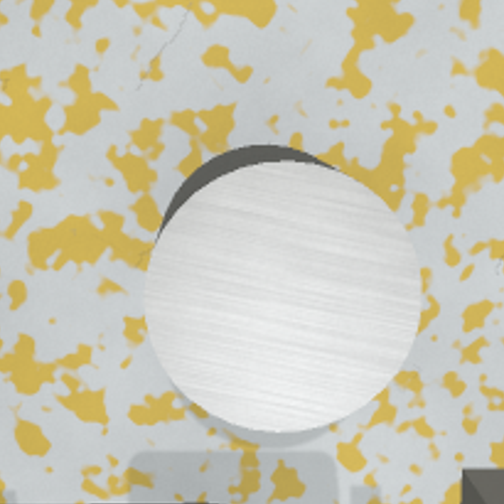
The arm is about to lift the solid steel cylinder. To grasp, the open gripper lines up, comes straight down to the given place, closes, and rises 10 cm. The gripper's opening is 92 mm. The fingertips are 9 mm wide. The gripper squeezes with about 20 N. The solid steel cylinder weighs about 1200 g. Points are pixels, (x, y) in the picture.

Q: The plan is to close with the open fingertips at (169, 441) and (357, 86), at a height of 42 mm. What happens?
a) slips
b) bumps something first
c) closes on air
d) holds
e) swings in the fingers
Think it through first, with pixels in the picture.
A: Way in: clear.
The fingers overlap it by 16 mm from their tips.
Width at the pads: 57 mm
Once gripped, the pads press on it head-on.
Weight: about 1200 g
Center of mass: (272, 272), 5 mm horizontally from the middle of where it's gripped
The pads can hold that.
Answer: d
